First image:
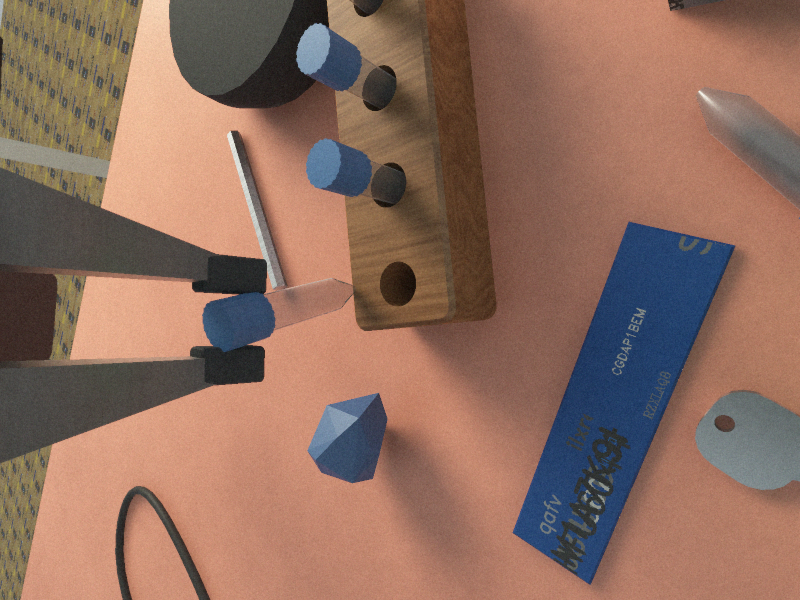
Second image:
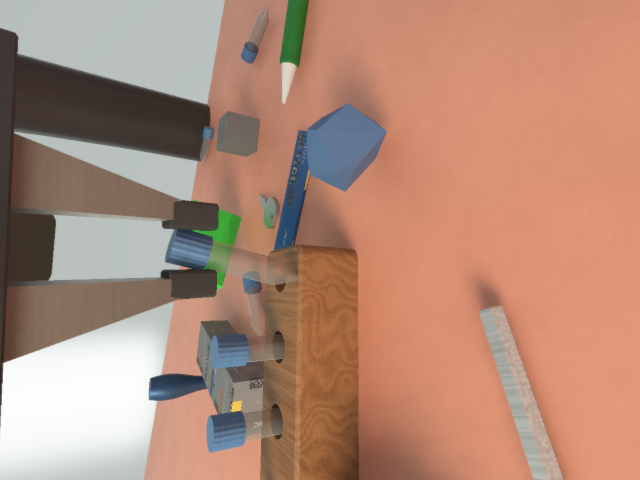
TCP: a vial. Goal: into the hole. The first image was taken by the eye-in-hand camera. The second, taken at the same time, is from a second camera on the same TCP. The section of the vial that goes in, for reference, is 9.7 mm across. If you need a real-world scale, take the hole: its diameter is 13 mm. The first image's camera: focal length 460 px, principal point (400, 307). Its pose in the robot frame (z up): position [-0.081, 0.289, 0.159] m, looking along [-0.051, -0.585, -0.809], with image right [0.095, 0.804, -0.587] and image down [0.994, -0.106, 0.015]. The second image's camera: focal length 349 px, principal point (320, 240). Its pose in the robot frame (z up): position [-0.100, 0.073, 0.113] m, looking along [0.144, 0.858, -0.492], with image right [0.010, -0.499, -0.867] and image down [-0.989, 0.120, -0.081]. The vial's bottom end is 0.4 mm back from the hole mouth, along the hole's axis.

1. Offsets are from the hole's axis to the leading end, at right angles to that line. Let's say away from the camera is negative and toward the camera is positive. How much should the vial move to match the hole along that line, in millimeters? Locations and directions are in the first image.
+16.8 mm
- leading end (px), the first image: (352, 288)
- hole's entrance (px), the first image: (397, 284)
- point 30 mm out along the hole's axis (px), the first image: (321, 280)
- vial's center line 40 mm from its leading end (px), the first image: (243, 319)
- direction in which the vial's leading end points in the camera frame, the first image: [0.58, -0.22, 0.79]
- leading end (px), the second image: (296, 277)
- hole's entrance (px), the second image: (280, 276)
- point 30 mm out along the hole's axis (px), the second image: (208, 274)
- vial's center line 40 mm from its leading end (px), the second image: (192, 249)
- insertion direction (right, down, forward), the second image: [0.87, 0.08, 0.49]
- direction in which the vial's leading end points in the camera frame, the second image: [0.83, 0.28, 0.48]
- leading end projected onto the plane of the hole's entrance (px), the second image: (297, 277)
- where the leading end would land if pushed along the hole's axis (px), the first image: (353, 288)

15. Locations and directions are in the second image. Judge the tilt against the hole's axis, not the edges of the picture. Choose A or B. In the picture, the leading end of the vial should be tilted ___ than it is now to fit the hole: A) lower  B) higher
B
